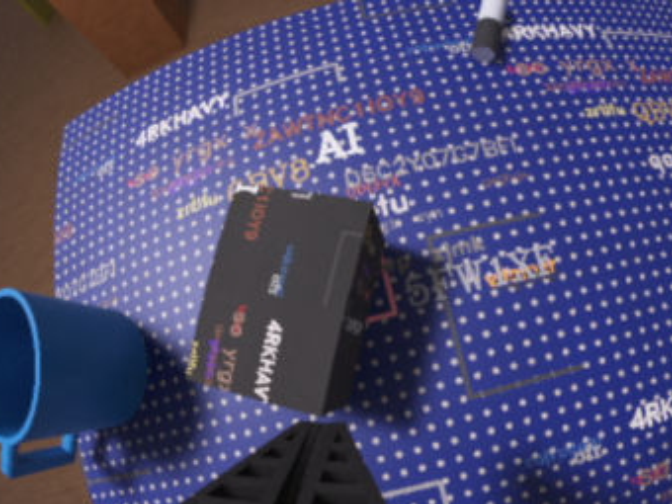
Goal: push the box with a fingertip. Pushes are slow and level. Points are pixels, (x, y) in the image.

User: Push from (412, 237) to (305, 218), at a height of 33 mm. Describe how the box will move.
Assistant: It slides, and turns counterclockwise by about 35° (seen from above).

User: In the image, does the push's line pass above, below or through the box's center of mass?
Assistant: Above it

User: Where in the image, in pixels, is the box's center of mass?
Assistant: (293, 301)

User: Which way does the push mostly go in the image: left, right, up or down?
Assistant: left
